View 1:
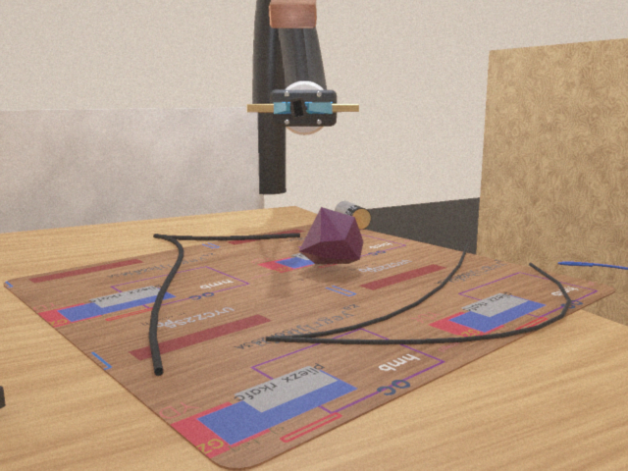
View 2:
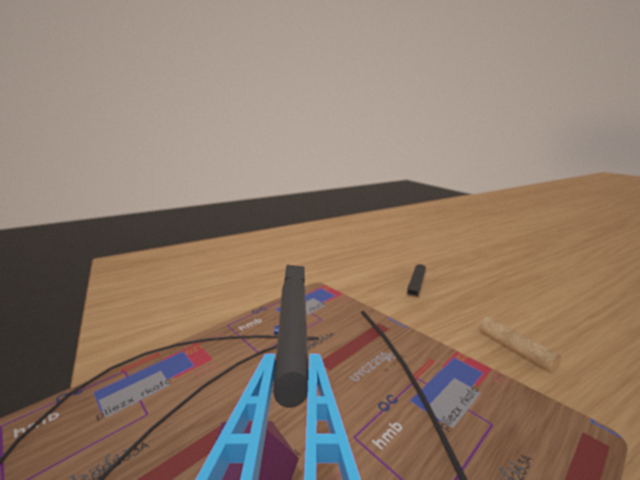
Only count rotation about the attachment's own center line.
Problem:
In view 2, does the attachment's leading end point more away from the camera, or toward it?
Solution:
Away

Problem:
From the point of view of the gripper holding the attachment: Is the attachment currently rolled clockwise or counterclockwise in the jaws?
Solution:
Clockwise

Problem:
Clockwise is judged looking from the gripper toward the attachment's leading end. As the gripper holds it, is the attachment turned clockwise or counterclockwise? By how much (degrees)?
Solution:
9° clockwise

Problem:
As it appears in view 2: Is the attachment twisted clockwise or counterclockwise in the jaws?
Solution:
Clockwise

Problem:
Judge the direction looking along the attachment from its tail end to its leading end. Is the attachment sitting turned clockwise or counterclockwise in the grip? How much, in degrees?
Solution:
9° clockwise
